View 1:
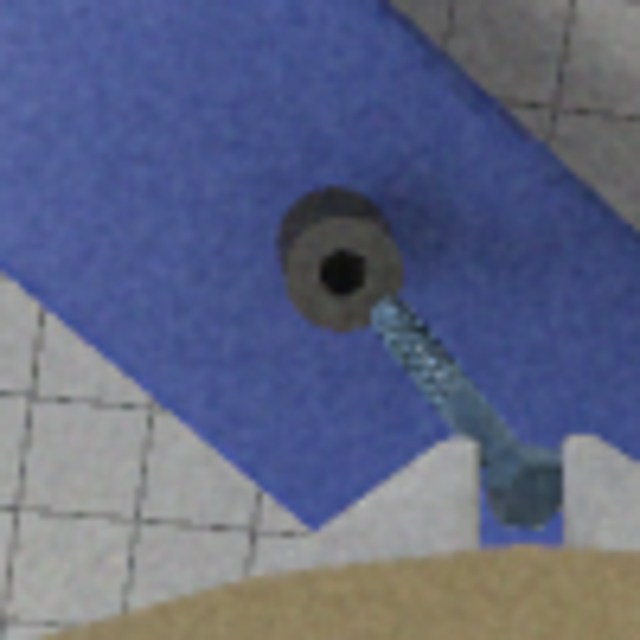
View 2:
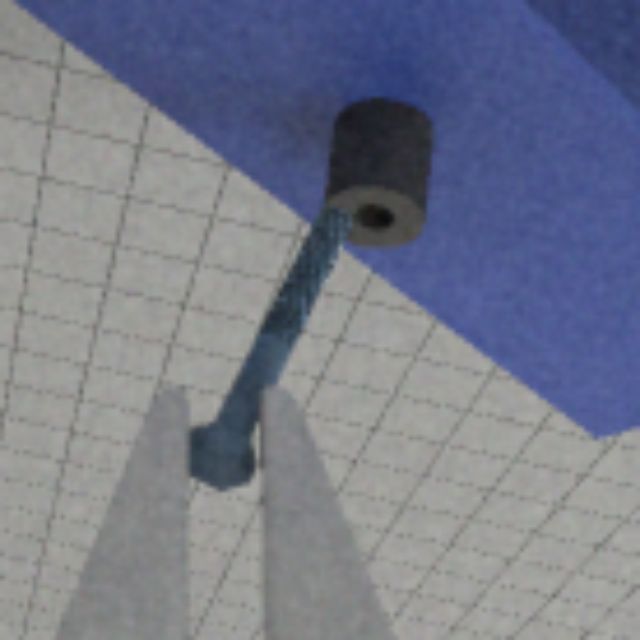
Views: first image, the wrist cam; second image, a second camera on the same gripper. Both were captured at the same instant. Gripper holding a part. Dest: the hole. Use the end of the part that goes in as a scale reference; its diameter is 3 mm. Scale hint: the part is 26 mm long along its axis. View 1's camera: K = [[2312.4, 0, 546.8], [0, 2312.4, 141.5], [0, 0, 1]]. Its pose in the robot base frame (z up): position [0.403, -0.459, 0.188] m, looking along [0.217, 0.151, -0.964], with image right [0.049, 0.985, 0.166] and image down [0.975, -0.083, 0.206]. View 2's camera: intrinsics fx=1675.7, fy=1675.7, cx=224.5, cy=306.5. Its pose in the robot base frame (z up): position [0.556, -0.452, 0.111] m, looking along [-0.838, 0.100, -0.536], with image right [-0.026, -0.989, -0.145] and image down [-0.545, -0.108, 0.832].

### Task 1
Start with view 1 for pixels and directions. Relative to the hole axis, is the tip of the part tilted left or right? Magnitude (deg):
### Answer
Left, 10°
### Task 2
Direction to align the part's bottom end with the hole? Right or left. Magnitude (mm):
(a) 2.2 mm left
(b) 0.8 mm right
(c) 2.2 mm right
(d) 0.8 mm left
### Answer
a
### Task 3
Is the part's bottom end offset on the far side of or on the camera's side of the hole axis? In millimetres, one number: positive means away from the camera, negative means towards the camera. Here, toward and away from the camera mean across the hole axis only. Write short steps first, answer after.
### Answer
View 1: tip at x=390, y=316, hole at x=344, y=274
View 2: tip at x=335, y=219, hole at x=373, y=219
Let g be the gap along the axis, d the offset away from view 1's camera, and s the offset to the right in view 1
s ≈ 2.2 mm
In view 1 it looks 3.8 mm out along the axis: 0.27 g + 0.96 d - 0.02 s = 3.8
In view 2 it looks 0.4 mm out along the axis: 0.81 g - 0.57 d + 0.16 s = 0.4
Solving: g = 2.4 mm, d = 3.3 mm
=> 3.3
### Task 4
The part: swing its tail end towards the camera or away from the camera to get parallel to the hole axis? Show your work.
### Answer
Tip at x=390, y=316
20 mm back along its center line: x=495, y=447
If it were straight, that would be at x=423, y=407
The difference has a component of 66.1 px away from the camera
At about 15.25 px/mm, that's 66.1 / 15.25 = 4.3 mm
Its tail end leans asin(4.3 / 20) = 12° that way, so its tip points towards the camera
=> Towards
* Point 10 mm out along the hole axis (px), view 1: x=356, y=314
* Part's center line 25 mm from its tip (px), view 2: x=220, y=454
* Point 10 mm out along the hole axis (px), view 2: x=360, y=322
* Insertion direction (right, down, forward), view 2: [0.14, -0.83, 0.54]
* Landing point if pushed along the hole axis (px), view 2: x=338, y=195
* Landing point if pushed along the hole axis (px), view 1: x=387, y=307
